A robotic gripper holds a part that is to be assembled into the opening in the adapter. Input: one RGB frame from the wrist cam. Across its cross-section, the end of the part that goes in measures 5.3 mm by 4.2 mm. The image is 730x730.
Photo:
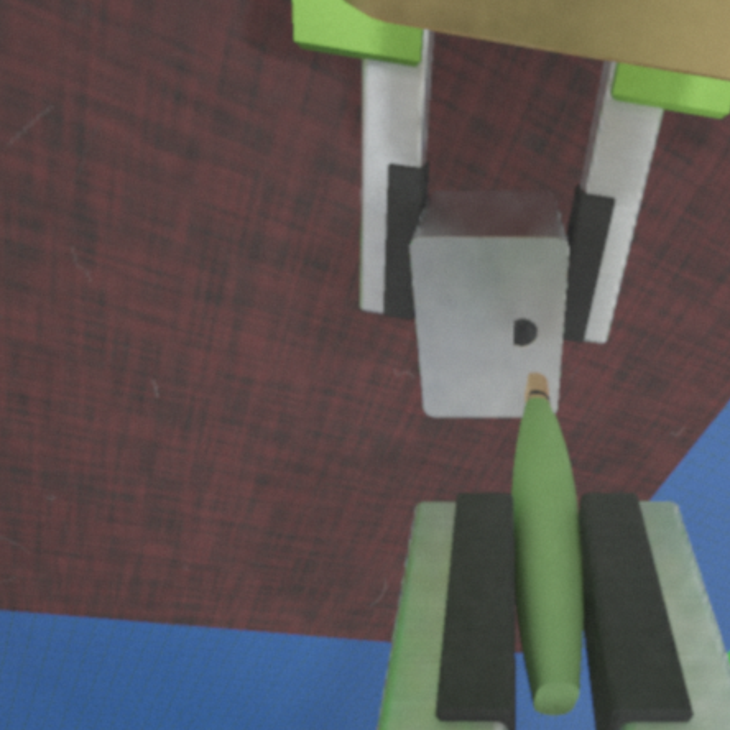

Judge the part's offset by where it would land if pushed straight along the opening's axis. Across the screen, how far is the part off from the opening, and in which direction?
1.5 mm to the right

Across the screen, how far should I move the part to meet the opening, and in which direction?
1.5 mm to the left

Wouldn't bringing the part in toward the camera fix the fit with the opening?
Yes

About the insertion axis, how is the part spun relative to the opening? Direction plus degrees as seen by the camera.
CW 8°

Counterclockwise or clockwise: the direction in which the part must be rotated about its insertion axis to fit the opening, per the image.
counterclockwise

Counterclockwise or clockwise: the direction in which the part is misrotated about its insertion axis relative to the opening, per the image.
clockwise
